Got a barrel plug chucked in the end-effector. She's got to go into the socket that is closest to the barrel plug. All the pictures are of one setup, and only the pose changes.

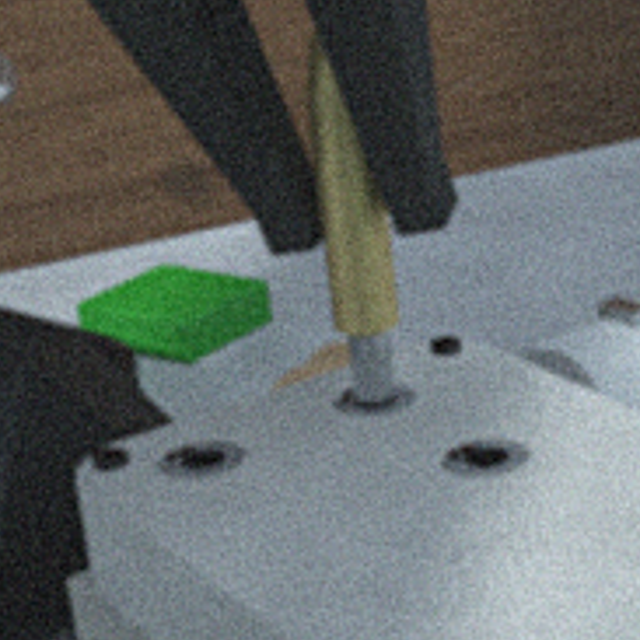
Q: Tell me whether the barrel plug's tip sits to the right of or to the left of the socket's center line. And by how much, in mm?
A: 0.0 mm
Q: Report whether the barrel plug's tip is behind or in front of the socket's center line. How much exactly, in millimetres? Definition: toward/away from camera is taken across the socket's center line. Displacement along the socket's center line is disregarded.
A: 0.2 mm in front
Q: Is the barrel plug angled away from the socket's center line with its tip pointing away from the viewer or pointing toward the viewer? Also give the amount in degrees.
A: 0°
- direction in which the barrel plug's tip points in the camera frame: [0.05, 0.93, 0.36]

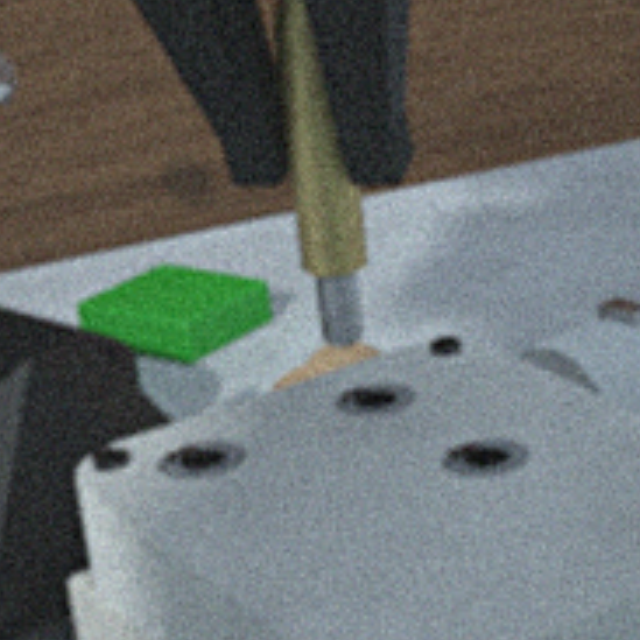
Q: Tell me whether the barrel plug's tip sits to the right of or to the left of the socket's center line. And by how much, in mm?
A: 3.3 mm left
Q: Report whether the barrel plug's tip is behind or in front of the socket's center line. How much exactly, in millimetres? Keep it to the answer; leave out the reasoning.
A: 1.6 mm behind
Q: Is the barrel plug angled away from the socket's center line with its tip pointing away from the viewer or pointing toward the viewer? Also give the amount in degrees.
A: 0°
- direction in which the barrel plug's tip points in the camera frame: [0.05, 0.93, 0.36]

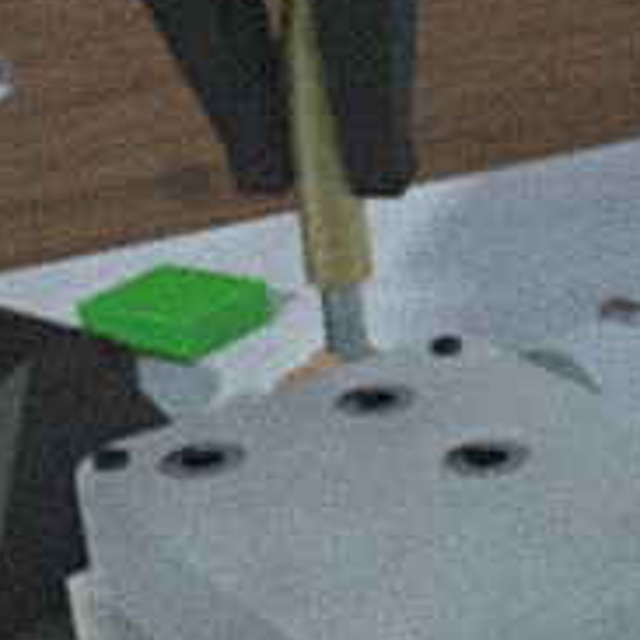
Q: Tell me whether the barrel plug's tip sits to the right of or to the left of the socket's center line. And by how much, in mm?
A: 2.9 mm left
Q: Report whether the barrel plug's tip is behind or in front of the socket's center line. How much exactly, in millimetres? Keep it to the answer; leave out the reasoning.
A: 1.4 mm behind
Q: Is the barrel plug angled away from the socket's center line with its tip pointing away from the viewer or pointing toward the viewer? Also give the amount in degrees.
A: 0°
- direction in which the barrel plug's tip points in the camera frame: [0.05, 0.93, 0.36]

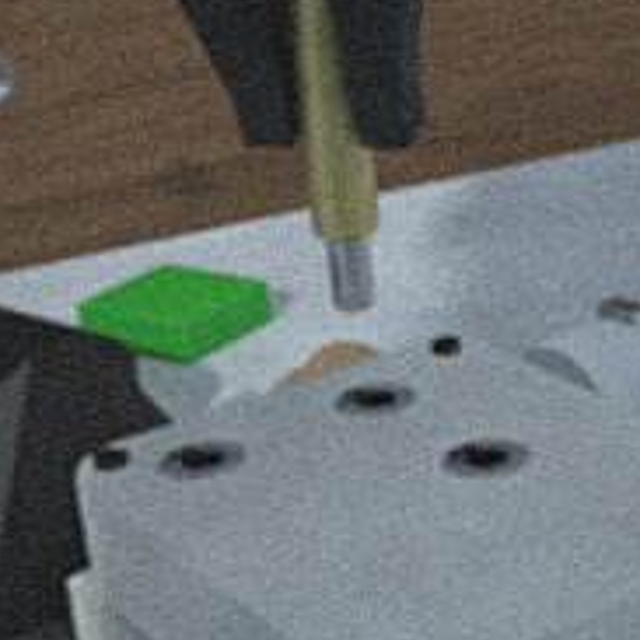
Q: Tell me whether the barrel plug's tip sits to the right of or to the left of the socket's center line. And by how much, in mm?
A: 1.3 mm left
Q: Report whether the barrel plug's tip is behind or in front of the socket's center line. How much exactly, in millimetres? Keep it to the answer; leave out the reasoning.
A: 2.7 mm behind
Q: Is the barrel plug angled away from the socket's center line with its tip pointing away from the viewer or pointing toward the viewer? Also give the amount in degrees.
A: 0°
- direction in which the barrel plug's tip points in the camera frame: [0.05, 0.93, 0.36]

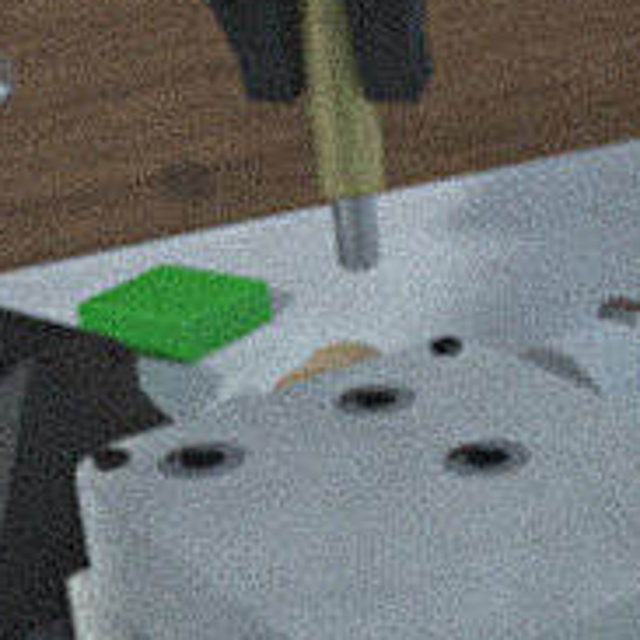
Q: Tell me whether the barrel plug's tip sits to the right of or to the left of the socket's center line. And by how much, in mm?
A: 0.0 mm
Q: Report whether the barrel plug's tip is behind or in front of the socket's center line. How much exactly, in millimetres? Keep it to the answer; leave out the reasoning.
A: 0.1 mm in front
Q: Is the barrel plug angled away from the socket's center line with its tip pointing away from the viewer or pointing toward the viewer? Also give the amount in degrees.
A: 0°
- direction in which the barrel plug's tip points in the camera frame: [0.05, 0.93, 0.37]

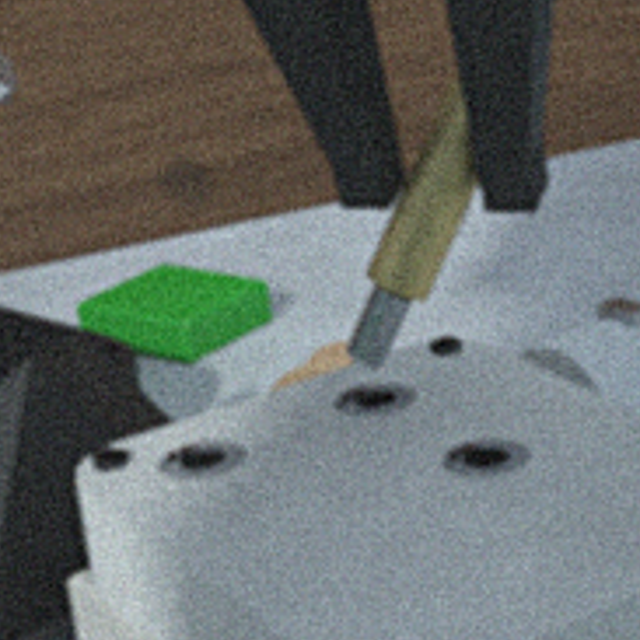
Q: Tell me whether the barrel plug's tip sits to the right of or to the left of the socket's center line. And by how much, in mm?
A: 1.1 mm left
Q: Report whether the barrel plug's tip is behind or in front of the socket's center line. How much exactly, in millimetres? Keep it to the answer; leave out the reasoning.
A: 5.4 mm in front
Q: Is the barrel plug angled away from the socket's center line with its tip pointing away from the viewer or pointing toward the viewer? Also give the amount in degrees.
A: 6° toward
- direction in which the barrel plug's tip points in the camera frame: [-0.42, 0.90, 0.15]

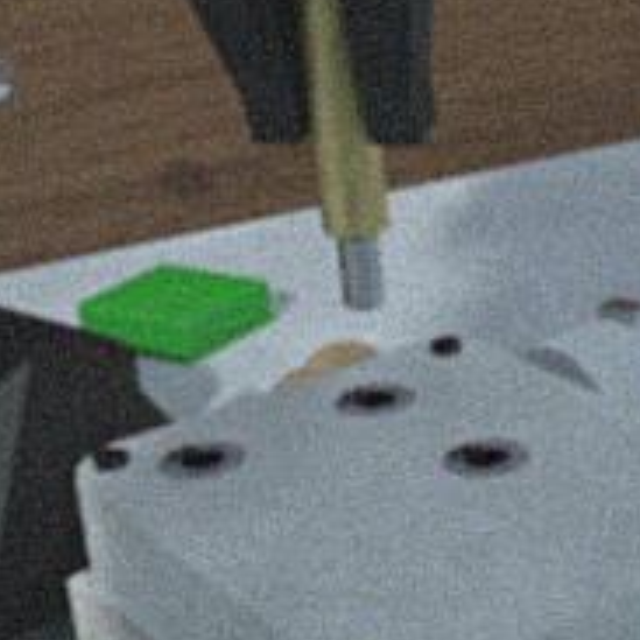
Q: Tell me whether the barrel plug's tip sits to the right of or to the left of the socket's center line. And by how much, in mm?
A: 0.0 mm
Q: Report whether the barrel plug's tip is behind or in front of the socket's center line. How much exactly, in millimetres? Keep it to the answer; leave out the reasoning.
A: 0.0 mm
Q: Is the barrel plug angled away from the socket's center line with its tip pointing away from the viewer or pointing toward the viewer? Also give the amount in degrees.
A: 0°
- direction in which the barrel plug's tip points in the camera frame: [0.05, 0.93, 0.36]
